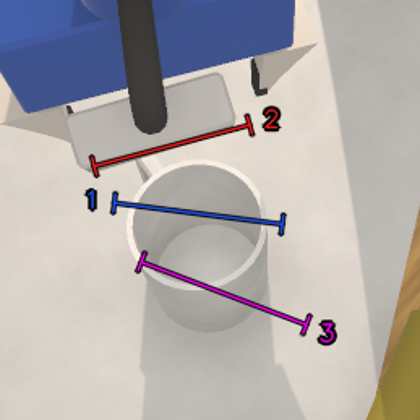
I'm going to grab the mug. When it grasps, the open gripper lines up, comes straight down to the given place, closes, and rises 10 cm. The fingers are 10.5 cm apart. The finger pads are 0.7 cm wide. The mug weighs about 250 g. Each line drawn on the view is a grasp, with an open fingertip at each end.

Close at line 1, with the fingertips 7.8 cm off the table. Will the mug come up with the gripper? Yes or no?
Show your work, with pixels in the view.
Open fingertips: [114, 203] and [282, 224]
Way in: clear.
The fingers overlap it by 2.4 cm from their tips.
Width at the pads: 7.7 cm
Once gripped, the pads press on it about 20° from head-on.
Weight: about 250 g
Center of mass: [200, 247], 1.1 cm horizontally from the middle of where it's gripped
The pads can hold that.
Answer: Yes
